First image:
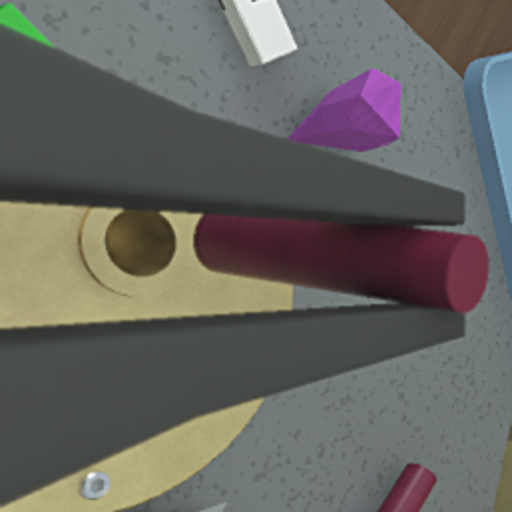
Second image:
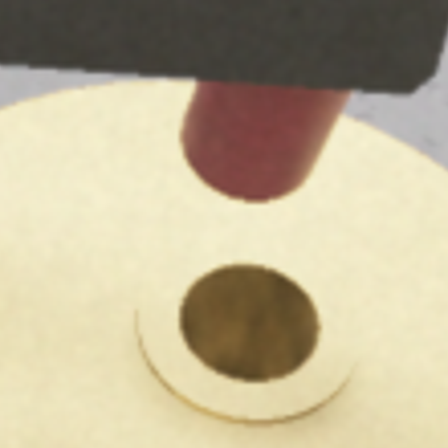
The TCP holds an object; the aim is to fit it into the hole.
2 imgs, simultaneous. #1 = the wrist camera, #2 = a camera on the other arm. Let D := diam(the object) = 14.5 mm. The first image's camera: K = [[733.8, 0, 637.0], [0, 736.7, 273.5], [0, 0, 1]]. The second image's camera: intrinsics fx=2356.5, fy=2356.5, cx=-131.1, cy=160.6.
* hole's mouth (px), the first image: (142, 241)
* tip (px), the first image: (223, 238)
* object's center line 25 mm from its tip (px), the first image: (320, 252)
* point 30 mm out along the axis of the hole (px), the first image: (230, 240)
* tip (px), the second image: (249, 141)
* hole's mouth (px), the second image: (249, 321)
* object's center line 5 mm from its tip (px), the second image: (259, 117)
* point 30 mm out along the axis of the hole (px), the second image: (282, 167)
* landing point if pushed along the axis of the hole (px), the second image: (215, 314)
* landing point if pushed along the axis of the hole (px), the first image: (124, 240)
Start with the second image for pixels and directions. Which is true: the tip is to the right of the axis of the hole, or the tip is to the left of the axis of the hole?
left
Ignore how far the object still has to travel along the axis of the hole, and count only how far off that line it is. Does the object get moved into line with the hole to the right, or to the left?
right
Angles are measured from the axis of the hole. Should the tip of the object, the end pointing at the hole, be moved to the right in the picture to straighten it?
Yes
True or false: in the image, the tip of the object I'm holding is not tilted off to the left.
False
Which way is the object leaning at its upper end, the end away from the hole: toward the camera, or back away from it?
Toward the camera
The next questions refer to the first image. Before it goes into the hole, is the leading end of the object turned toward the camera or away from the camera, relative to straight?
toward
